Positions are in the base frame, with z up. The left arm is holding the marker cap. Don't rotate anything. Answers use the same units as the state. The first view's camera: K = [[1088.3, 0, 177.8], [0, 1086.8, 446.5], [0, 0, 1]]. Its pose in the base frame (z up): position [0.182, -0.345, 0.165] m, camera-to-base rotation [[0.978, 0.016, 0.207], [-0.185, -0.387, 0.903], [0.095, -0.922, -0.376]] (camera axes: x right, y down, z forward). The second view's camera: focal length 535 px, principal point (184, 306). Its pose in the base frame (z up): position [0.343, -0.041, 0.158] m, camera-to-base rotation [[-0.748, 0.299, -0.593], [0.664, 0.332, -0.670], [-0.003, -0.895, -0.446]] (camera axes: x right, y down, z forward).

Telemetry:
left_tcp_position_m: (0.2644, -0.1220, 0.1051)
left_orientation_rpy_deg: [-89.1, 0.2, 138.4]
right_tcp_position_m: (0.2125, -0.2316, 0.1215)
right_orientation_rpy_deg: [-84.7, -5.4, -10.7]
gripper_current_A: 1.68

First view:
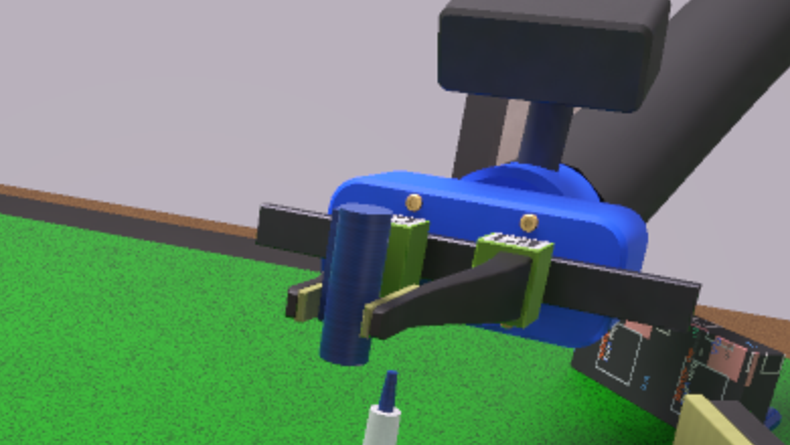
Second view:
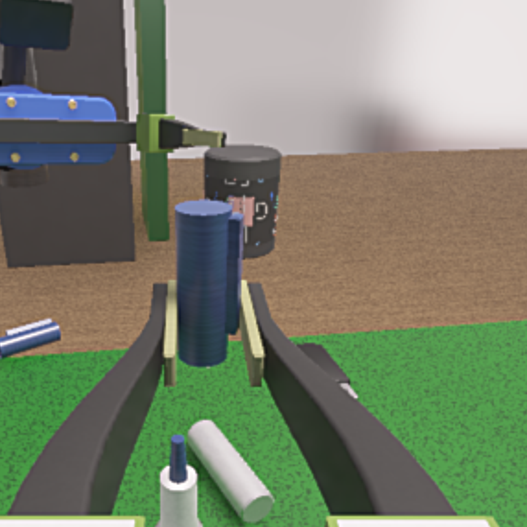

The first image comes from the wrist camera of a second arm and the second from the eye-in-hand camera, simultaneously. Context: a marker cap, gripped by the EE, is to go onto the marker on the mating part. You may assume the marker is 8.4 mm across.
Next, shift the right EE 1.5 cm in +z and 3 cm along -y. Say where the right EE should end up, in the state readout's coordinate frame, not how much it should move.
(0.2125, -0.2616, 0.1365)
